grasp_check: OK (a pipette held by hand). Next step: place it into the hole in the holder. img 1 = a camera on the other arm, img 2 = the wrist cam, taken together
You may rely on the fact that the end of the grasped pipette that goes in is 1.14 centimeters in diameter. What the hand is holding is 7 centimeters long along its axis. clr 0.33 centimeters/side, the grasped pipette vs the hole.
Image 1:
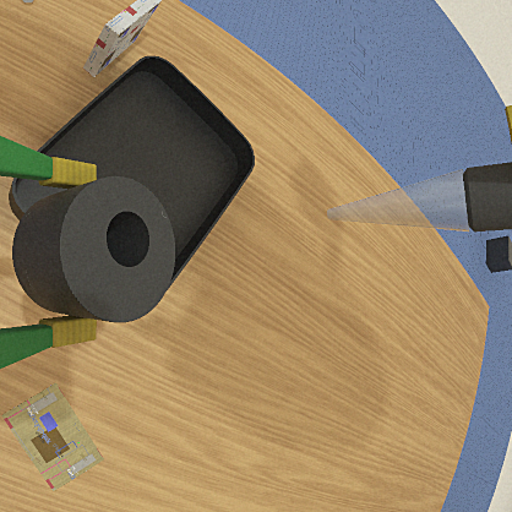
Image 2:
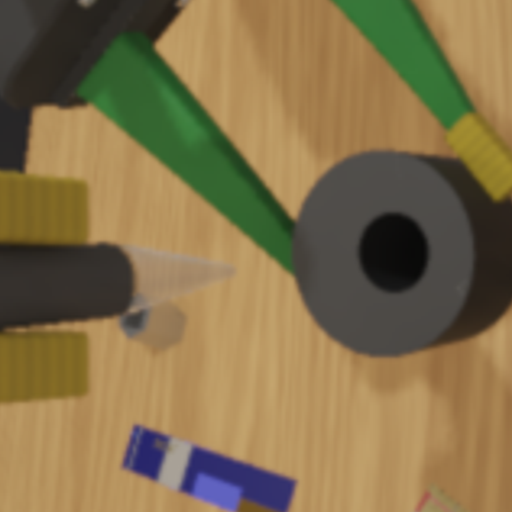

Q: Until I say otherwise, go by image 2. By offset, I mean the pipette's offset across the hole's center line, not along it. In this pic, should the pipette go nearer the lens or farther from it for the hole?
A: Farther
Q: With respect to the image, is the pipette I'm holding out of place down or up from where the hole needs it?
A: down
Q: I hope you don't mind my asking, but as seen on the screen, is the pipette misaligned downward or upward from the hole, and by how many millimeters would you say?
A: Downward, 1.4 mm
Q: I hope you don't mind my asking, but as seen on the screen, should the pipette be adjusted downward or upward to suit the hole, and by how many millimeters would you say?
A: Upward, 1.4 mm
